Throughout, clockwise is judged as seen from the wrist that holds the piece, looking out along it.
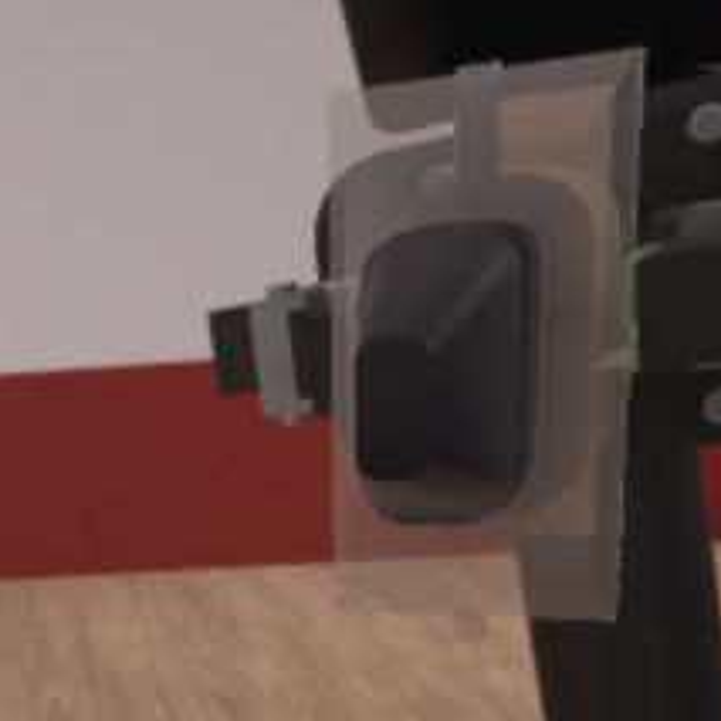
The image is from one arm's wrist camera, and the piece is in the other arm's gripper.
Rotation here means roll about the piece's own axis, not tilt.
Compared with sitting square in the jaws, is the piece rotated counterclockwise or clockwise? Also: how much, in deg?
6° counterclockwise
